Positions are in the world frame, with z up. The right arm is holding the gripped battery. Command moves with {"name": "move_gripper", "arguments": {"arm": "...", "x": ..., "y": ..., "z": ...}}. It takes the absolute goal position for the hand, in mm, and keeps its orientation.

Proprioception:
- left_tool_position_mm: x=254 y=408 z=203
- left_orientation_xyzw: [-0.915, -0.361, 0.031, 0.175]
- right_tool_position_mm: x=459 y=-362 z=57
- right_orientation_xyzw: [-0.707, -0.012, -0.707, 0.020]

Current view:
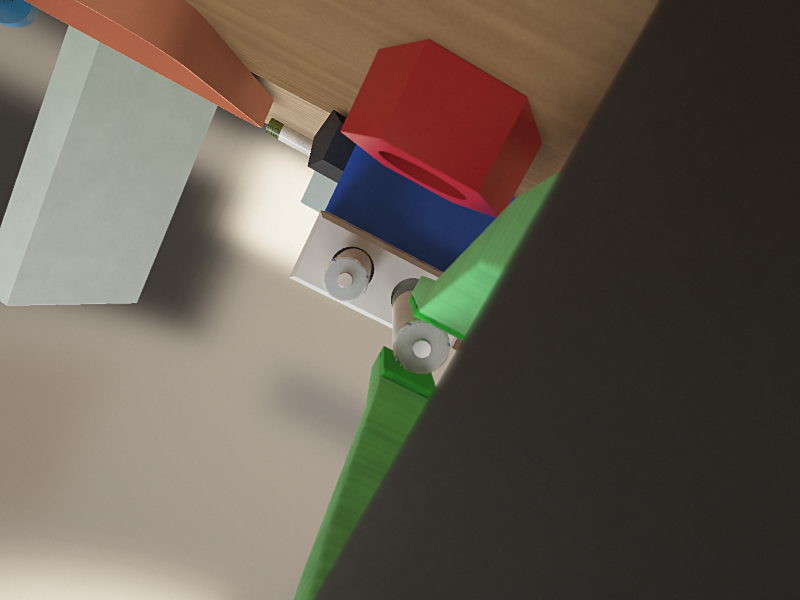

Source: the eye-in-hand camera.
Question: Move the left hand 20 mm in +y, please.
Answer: {"name": "move_gripper", "arguments": {"arm": "left", "x": 254, "y": 428, "z": 203}}
